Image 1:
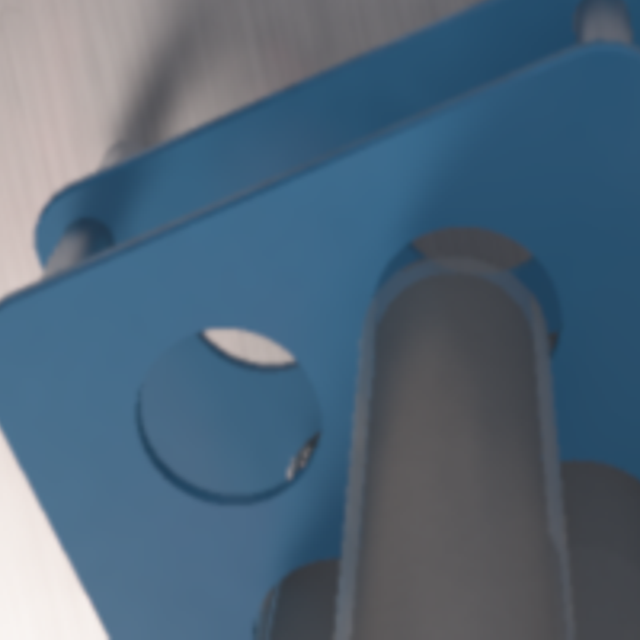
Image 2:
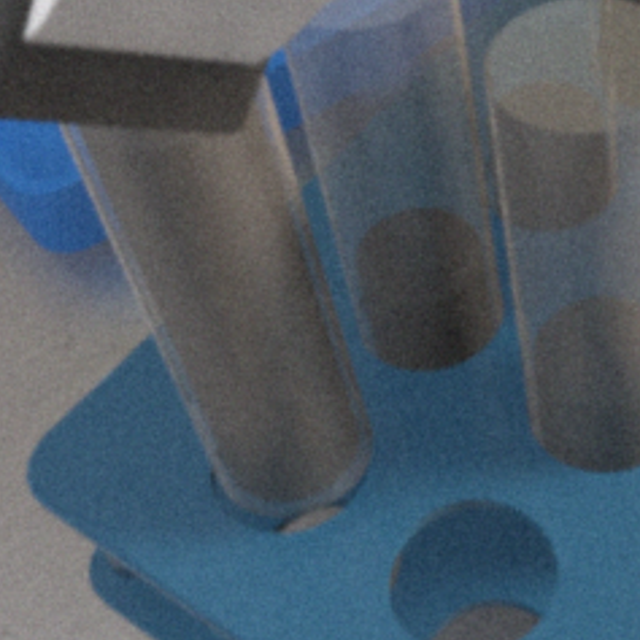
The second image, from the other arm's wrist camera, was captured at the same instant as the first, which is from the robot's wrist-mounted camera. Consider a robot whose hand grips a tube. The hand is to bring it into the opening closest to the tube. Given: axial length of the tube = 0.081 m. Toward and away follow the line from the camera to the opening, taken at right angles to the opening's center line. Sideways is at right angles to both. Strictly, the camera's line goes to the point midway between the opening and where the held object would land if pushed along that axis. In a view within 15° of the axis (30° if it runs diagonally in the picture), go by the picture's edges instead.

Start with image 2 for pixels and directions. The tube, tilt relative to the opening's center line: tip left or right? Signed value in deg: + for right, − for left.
0

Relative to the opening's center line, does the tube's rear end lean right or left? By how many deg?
0°

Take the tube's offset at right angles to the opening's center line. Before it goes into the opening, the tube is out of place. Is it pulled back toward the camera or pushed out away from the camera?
Pulled back

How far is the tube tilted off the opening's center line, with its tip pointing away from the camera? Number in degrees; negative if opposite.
-3

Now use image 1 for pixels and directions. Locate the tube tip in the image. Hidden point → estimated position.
(454, 336)

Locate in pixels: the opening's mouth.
(466, 317)

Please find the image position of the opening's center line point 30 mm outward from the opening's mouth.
(445, 554)

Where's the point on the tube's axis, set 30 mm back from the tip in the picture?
(454, 581)

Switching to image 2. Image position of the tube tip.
(296, 455)

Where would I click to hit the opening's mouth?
(291, 462)

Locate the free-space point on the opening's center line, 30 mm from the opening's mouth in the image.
(217, 263)

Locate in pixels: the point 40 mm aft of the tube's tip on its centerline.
(182, 149)

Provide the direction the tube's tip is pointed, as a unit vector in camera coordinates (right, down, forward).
[0.11, 0.68, 0.72]

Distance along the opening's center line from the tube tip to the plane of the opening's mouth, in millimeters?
1.9 mm

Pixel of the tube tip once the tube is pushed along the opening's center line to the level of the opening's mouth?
(300, 465)

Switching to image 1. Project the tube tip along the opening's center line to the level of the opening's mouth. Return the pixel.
(455, 324)

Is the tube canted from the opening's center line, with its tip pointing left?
yes

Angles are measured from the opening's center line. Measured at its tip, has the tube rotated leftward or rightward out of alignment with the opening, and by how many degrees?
Leftward, 3°
